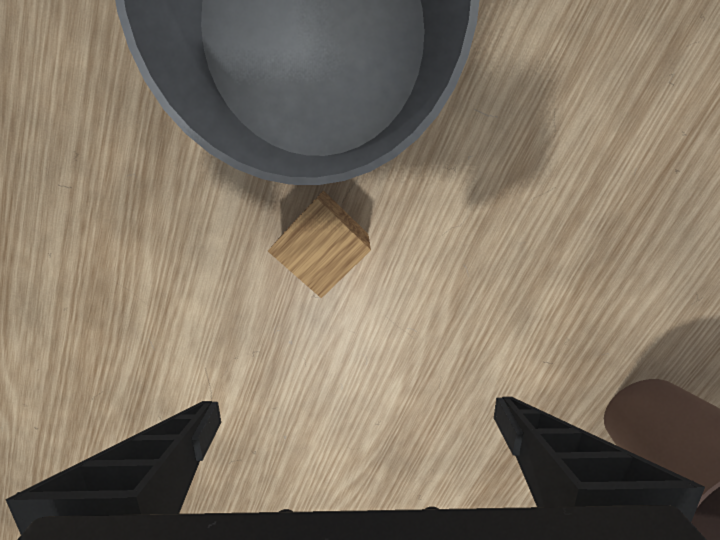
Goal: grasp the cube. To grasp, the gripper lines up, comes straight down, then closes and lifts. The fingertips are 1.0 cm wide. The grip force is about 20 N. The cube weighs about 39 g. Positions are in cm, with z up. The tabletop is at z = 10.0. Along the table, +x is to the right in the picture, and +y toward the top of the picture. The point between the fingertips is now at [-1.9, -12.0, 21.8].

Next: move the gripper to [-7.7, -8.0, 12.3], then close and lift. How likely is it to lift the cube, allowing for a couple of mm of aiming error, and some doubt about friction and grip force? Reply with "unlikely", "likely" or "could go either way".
unlikely

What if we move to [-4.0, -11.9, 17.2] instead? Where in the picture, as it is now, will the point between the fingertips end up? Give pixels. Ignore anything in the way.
[314, 345]

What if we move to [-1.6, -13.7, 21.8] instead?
[365, 444]

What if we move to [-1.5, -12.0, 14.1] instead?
[363, 319]
